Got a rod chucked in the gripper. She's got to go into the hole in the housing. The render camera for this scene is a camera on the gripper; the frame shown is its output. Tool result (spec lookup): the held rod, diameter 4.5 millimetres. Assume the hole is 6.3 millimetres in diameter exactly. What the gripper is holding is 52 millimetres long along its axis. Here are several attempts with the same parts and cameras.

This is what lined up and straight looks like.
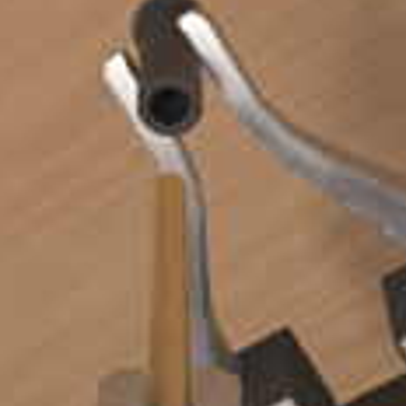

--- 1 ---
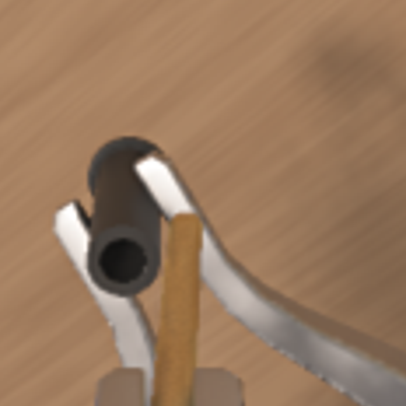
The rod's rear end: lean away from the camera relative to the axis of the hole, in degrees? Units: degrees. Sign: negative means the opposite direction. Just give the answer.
0

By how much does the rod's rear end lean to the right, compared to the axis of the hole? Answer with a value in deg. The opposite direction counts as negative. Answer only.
-3

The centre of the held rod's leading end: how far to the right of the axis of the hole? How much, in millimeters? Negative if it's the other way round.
+8
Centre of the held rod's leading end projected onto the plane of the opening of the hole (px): (185, 221)

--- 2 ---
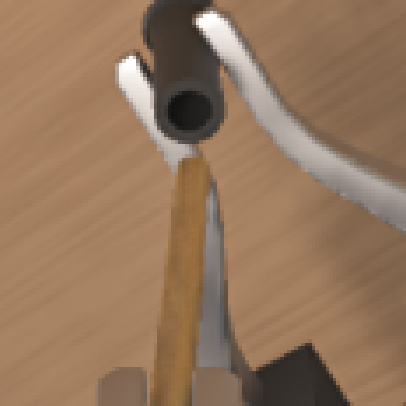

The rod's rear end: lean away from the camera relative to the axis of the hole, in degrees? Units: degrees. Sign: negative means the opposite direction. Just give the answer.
+4

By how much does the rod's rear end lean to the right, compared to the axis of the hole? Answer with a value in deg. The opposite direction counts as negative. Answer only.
-6
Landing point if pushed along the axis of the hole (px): (190, 129)

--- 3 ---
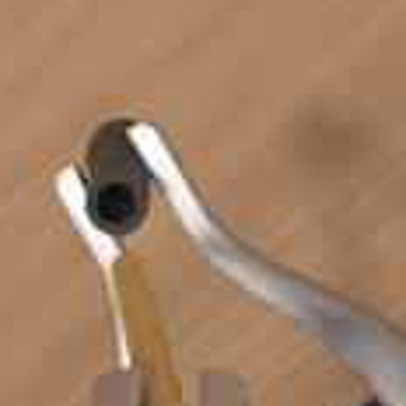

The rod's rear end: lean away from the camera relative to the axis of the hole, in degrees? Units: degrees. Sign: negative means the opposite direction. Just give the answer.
-1

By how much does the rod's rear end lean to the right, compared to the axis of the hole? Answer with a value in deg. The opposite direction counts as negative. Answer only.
+7

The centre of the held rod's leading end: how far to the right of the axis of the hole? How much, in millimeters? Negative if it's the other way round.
+3
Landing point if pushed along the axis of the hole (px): (133, 206)
